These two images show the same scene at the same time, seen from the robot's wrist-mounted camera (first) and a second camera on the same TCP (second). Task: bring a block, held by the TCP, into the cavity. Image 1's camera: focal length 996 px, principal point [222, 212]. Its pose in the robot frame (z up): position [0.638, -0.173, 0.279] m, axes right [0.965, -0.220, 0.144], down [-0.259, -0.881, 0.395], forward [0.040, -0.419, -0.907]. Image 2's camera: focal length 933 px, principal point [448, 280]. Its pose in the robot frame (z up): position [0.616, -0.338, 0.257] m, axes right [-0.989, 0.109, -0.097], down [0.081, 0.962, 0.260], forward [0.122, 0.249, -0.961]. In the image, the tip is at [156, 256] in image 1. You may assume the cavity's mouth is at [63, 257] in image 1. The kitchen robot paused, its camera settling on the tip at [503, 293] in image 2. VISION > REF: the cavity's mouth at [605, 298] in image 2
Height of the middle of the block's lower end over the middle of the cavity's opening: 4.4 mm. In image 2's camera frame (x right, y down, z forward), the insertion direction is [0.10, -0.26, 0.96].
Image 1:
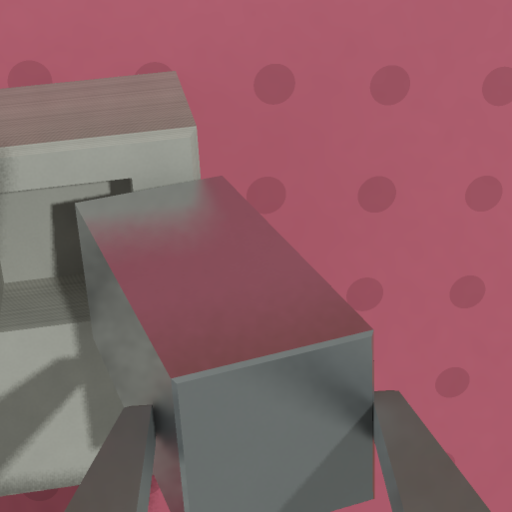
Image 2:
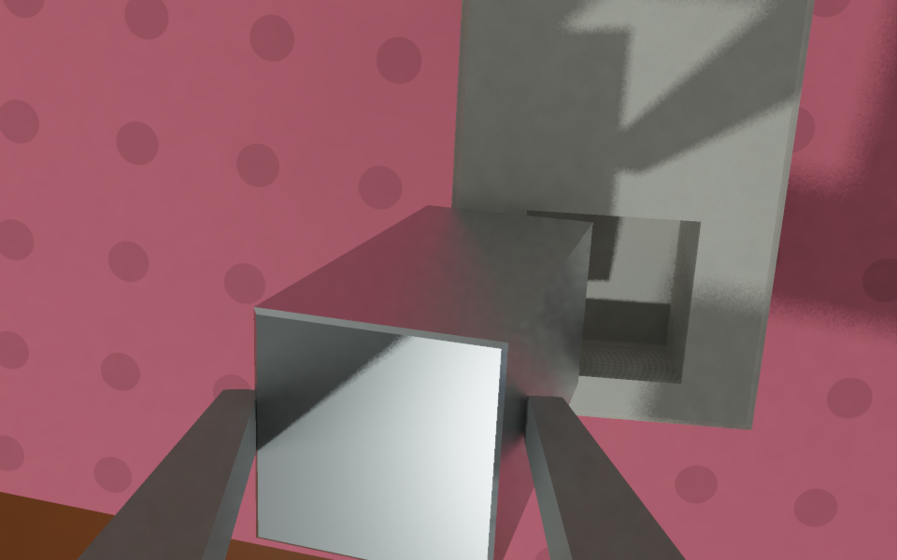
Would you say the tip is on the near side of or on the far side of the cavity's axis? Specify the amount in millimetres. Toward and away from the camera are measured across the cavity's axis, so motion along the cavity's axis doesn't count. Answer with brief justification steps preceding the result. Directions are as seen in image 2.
Image 2: tip at [503, 293], cavity at [605, 298]
Image 1: tip at [156, 256], cavity at [63, 257]
Let g be the gap along the axis, d the offset away from image 2's camera, and s the offset to the right in image 2
s ≈ -22.5 mm
In image 2 it looks -6.0 mm out along the axis: 0.29 g + 0.94 d + 0.18 s = -6.0
In image 1 it looks -0.1 mm out along the axis: 0.44 g - 0.87 d + 0.22 s = -0.1
Solving: g = 4.3 mm, d = -3.4 mm
=> 3.4 mm to the near side
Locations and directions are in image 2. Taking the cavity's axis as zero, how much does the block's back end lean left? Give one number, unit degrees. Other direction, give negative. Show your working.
Tip at [503, 293]
50 mm back along its center line: [439, 369]
If it were straight, that would be at [491, 373]
The difference has a component of 53.1 px left
At about 5.79 px/mm, that's 53.1 / 5.79 = 9.2 mm
Its back end leans asin(9.2 / 50) = 11° that way, so its tip points right
=> 11
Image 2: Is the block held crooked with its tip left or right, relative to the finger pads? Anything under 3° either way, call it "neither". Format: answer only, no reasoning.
right
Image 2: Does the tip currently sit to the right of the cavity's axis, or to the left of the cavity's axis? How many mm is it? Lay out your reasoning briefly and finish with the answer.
Tip at [503, 293], cavity at [605, 298]
Gap along the axis ≈ 4.4 mm
Pushed straight in, it lands at [504, 288]
Its miss has a component of 100.2 px left
Scale that way ≈ 4.45 px/mm
Offset = 100.2 / 4.45 = 22.5 mm
=> 22.5 mm left
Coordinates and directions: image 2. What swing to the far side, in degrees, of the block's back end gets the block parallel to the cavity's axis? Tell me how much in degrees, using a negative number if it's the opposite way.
1
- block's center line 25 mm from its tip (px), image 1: [185, 300]
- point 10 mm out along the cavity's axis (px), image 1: [63, 275]
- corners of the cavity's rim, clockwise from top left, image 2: [526, 210], [701, 221], [681, 384], [515, 370]
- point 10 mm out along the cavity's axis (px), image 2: [608, 311]
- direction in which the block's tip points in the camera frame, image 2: [0.28, -0.25, 0.93]
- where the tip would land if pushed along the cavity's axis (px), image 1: [154, 248]
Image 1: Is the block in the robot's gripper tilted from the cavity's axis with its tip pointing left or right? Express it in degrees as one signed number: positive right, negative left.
-11
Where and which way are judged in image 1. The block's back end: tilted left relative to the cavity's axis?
no
